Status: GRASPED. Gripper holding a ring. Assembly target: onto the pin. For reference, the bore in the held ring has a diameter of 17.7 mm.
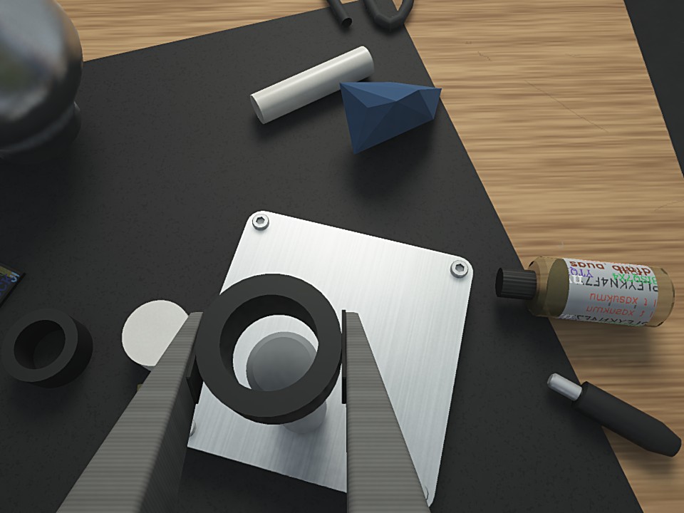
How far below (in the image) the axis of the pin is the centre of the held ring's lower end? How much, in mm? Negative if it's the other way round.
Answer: 1
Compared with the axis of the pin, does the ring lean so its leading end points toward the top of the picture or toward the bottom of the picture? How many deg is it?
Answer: 0 degrees
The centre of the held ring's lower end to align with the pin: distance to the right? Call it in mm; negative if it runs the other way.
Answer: 0
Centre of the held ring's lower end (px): (276, 357)
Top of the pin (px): (282, 365)
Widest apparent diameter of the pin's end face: 60 px
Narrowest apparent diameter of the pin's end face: 57 px
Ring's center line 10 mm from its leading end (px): (270, 344)
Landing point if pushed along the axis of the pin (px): (282, 368)
